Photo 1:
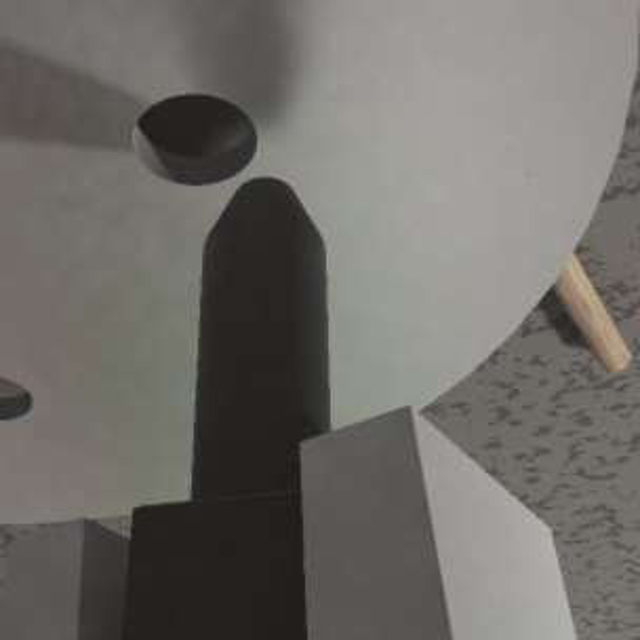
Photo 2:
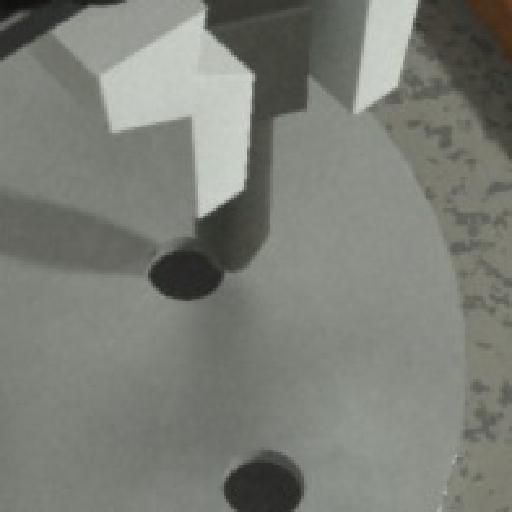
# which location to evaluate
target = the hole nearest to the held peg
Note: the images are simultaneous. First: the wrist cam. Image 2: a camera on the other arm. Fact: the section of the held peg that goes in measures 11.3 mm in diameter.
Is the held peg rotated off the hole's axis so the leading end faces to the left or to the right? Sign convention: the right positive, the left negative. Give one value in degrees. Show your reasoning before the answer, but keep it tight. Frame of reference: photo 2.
Leading end at [231, 256]
50 mm back along its center line: [234, 16]
If it were straight, that would be at [247, 42]
The difference has a component of 15.0 px to the left
At about 7.58 px/mm, that's 15.0 / 7.58 = 2.0 mm
Its back end leans asin(2.0 / 50) = 2° that way, so its leading end points to the right
So: 2
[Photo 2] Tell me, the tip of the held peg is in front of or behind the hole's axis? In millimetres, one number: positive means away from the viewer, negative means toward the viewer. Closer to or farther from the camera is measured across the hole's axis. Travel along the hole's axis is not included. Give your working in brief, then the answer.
Photo 2: leading end at [231, 256], hole at [185, 268]
Photo 1: leading end at [264, 201], hole at [195, 142]
Let g be the gap along the axis, d the offset away from photo 2's camera, and s the offset to the right in photo 2
s ≈ 6.8 mm
In photo 2 it looks 2.1 mm out along the axis: 0.56 g + 0.83 d - 0.01 s = 2.1
In photo 1 it looks 5.2 mm out along the axis: 0.72 g - 0.69 d + 0.06 s = 5.2
Solving: g = 5.6 mm, d = -1.1 mm
So: -1.1
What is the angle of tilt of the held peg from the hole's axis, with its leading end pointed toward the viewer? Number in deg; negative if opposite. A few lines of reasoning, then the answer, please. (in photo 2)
Leading end at [231, 256]
50 mm back along its center line: [234, 16]
If it were straight, that would be at [247, 42]
The difference has a component of 26.2 px away from the viewer
At about 5.83 px/mm, that's 26.2 / 5.83 = 4.5 mm
Its back end leans asin(4.5 / 50) = 5° that way, so its leading end points toward the viewer
So: 5
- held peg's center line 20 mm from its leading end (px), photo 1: [262, 369]
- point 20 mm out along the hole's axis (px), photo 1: [192, 315]
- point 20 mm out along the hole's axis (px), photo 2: [189, 191]
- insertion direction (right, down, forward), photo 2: [0.02, 0.54, 0.84]
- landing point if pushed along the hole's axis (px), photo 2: [229, 277]
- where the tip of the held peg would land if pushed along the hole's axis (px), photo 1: [263, 156]
